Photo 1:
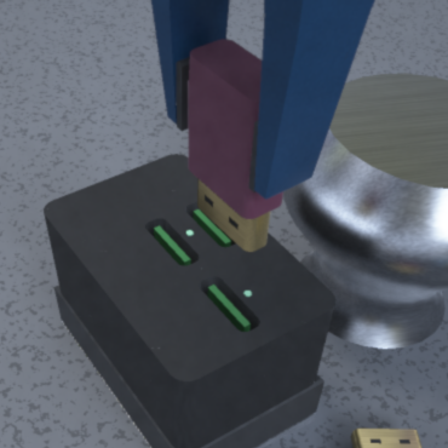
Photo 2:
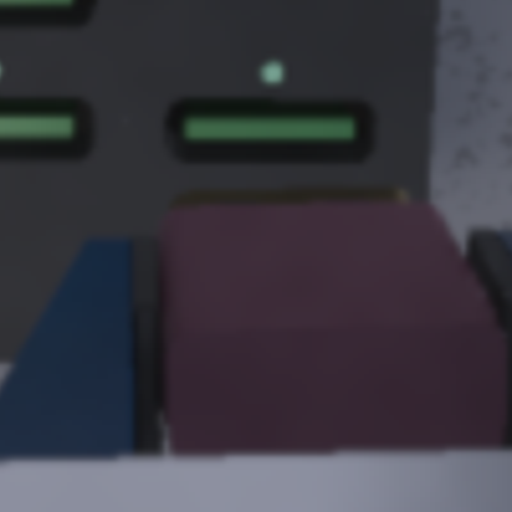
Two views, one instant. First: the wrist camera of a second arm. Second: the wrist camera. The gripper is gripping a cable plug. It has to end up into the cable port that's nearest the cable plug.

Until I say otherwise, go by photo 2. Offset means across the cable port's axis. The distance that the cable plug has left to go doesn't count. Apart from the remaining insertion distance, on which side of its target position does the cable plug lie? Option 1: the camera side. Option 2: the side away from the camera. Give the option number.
2

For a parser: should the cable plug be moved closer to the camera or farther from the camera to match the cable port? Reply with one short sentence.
It should be moved closer to the camera.

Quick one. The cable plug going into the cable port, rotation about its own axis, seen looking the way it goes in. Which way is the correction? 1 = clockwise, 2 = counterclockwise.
1

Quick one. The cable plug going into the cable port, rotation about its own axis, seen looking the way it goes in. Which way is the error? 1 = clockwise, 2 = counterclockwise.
2

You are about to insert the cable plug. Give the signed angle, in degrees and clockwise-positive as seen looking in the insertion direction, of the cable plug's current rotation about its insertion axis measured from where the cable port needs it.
-2°
